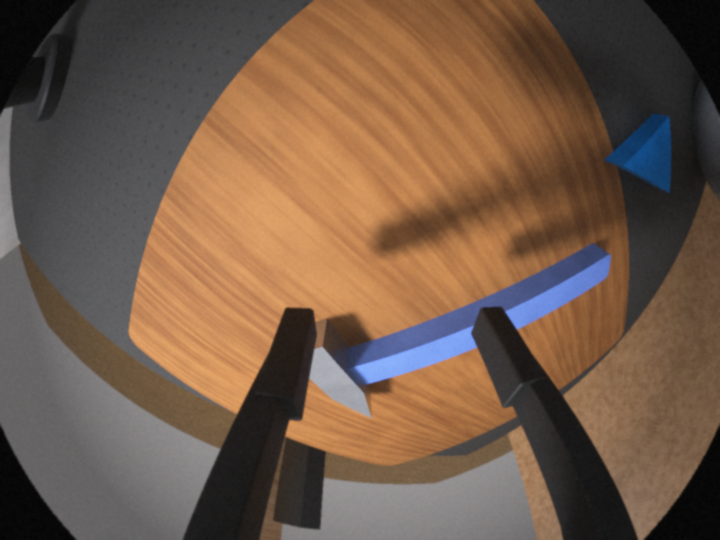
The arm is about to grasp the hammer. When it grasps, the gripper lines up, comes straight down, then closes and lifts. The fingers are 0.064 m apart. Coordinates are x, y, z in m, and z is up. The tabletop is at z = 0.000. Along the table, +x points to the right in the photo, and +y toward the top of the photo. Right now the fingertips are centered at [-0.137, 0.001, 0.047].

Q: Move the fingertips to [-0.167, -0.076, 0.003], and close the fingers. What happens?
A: A finger hits the hammer on the way in.
